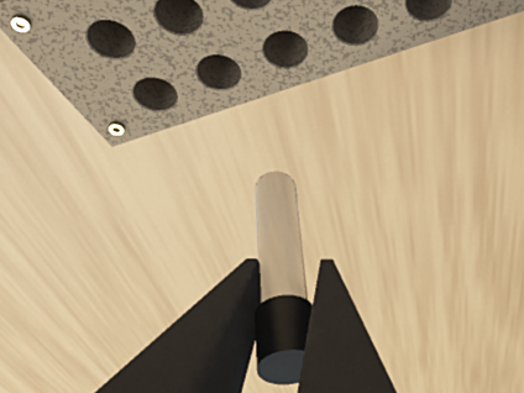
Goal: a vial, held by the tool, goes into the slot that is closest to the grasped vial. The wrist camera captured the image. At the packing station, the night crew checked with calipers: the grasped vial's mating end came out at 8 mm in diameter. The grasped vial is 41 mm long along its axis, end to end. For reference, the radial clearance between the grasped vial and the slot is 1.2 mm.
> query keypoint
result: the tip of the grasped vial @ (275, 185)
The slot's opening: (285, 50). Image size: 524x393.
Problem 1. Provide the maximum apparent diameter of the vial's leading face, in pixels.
37
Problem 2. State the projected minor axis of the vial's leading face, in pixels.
27
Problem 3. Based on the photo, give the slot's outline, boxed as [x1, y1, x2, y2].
[263, 31, 308, 67]
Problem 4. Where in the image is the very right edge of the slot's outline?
(308, 51)
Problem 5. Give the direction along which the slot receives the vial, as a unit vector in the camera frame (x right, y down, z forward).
[-0.06, -0.75, 0.65]
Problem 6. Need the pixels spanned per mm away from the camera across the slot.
3.5
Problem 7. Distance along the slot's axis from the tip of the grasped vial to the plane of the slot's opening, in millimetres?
40.8 mm
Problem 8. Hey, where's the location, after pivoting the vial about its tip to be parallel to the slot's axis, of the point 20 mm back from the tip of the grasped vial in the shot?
(271, 270)
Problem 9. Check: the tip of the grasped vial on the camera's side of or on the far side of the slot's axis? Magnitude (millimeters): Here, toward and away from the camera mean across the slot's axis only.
1.5 mm to the far side
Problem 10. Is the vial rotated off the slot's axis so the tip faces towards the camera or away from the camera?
away
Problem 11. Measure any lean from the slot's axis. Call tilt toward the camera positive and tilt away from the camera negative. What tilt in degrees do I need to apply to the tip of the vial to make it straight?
+5°
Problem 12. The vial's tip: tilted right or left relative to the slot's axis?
left
